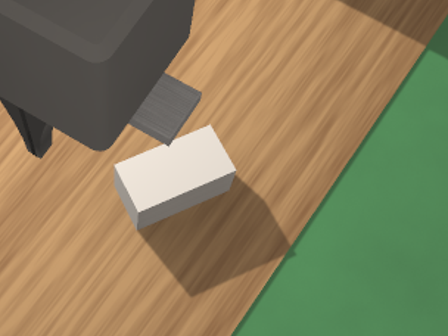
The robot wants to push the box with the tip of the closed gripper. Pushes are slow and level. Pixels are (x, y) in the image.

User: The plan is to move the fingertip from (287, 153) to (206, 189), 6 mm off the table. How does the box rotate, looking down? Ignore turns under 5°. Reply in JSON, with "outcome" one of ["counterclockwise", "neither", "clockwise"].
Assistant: {"outcome": "clockwise"}
